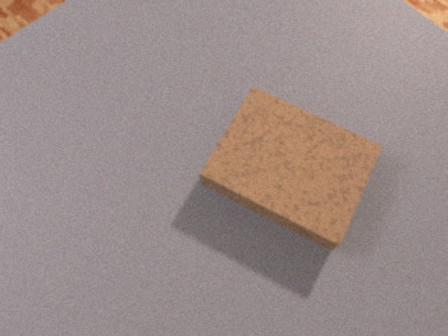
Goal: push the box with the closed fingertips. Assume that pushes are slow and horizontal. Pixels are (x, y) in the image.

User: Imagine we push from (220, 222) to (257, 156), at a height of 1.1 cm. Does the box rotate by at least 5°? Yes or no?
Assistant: Yes

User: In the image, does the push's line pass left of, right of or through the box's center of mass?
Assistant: Left of it

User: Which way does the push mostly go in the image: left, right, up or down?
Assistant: up
